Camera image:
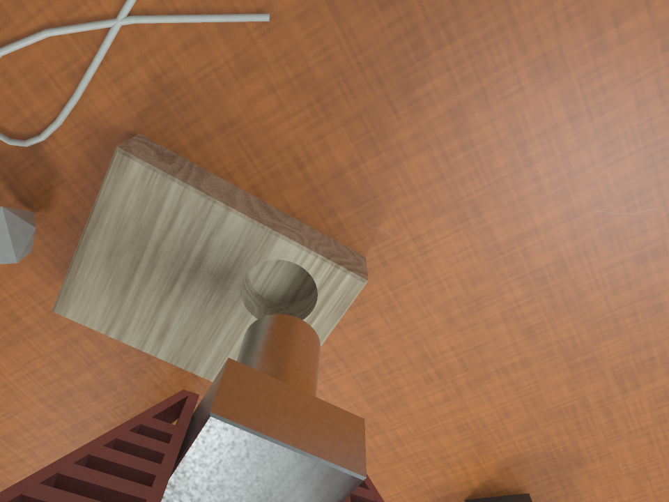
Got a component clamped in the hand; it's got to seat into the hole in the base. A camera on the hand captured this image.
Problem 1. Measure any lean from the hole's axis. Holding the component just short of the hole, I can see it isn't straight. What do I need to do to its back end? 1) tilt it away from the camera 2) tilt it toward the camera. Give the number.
2

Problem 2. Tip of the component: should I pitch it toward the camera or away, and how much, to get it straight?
Away, 3°

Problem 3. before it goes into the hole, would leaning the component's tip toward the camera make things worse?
yes

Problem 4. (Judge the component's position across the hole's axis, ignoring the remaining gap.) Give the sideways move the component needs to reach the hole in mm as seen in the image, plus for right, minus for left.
-4 mm

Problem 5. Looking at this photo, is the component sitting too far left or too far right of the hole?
It's sitting too far right.
